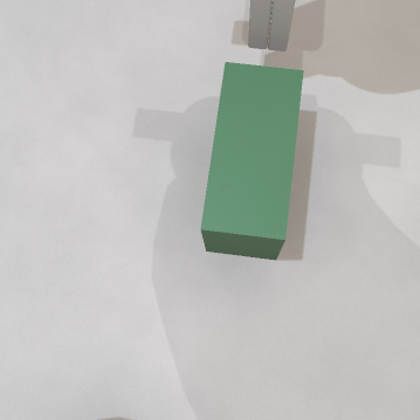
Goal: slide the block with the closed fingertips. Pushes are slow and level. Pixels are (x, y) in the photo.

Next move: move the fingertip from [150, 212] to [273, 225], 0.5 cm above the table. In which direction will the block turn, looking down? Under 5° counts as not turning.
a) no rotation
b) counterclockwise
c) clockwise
b
